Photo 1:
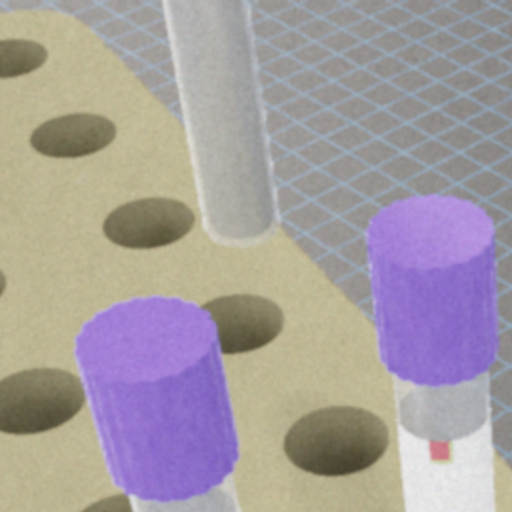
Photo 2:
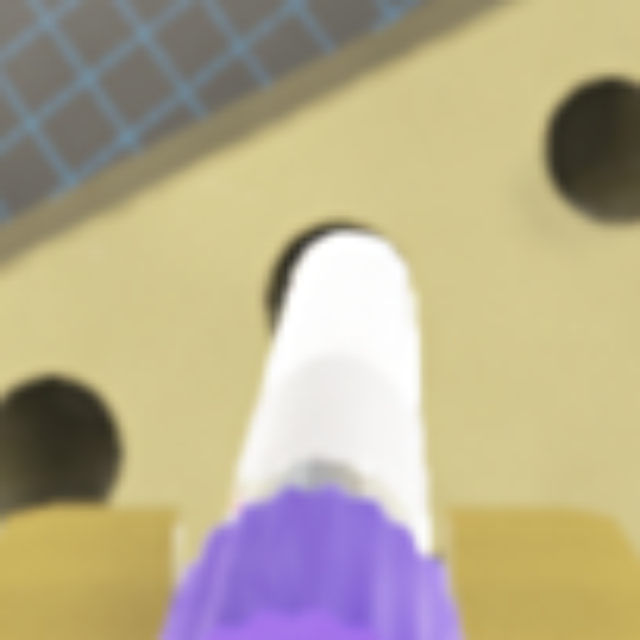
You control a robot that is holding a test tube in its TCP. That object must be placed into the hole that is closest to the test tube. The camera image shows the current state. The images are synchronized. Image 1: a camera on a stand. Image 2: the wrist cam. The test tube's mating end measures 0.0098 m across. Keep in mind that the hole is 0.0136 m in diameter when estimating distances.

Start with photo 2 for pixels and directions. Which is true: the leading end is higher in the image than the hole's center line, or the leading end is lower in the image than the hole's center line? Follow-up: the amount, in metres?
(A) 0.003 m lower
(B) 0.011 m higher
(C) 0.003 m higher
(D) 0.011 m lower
C

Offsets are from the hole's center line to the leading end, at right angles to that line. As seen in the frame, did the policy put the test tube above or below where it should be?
Above

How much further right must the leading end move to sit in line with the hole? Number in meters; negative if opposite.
-0.001

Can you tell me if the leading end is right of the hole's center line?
Yes

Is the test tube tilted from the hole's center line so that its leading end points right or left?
Right

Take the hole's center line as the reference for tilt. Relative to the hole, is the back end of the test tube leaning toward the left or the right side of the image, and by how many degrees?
Toward the left side, 2.5 degrees
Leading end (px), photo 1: (243, 228)
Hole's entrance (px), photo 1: (235, 323)
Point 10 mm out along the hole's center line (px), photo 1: (224, 264)
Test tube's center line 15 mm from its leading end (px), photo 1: (226, 125)
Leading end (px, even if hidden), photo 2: (352, 296)
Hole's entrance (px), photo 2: (337, 299)
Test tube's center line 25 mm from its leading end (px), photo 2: (344, 367)
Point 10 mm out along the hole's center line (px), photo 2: (339, 323)
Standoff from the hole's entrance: 0.016 m
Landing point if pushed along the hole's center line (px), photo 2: (348, 260)
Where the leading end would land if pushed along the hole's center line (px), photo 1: (260, 325)

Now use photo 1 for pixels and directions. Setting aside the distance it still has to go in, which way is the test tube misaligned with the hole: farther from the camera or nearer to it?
Nearer

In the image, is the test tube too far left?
No
